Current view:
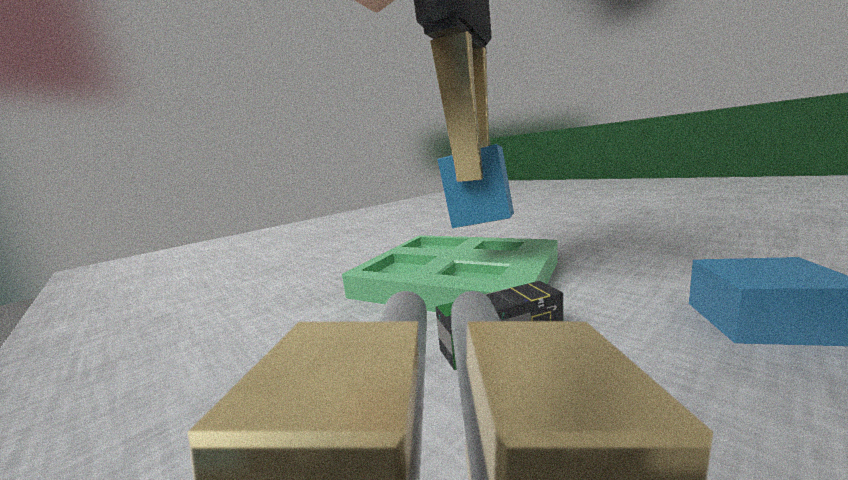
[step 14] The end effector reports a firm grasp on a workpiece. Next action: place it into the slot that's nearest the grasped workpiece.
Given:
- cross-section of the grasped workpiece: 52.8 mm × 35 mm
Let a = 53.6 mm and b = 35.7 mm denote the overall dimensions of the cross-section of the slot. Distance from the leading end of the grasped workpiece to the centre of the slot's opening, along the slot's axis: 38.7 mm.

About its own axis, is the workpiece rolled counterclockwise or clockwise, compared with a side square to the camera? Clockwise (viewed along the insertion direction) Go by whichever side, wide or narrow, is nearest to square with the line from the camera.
clockwise

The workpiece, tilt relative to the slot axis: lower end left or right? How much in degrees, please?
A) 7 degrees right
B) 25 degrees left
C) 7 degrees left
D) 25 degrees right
A

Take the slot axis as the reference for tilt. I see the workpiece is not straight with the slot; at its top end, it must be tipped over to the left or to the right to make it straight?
It must be tipped to the right.

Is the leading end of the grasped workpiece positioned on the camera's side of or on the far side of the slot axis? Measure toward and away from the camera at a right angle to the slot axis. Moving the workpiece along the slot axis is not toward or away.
far side

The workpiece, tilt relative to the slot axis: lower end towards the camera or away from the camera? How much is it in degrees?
6 degrees towards

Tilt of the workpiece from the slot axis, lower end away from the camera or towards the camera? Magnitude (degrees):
6 degrees towards

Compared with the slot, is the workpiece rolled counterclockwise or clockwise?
counterclockwise

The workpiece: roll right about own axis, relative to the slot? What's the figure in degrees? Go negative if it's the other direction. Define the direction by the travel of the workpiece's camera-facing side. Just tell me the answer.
10

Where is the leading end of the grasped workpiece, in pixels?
(483, 220)

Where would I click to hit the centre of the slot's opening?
(473, 268)

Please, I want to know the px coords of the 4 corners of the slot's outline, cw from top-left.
(438, 273), (454, 260), (508, 264), (496, 278)

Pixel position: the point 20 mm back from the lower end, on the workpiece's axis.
(479, 199)

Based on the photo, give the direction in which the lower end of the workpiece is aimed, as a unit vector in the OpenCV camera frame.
[0.21, 0.97, 0.12]

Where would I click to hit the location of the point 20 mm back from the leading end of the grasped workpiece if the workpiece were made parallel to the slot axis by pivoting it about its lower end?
(482, 199)

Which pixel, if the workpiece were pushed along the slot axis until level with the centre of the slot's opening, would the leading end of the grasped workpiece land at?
(486, 260)
